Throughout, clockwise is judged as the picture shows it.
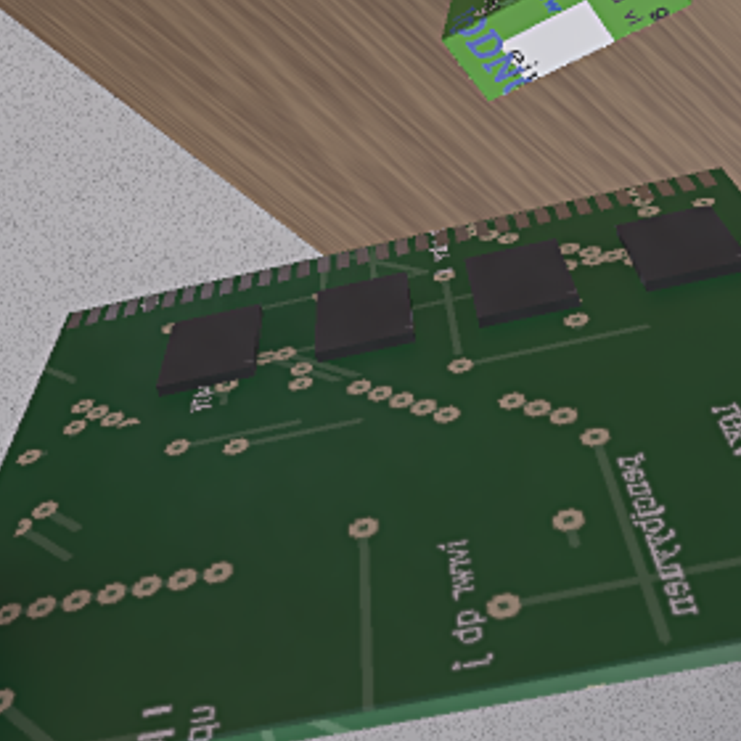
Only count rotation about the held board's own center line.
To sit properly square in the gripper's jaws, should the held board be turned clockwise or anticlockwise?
Clockwise
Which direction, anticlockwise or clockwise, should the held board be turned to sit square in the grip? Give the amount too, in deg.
Clockwise, 11 degrees
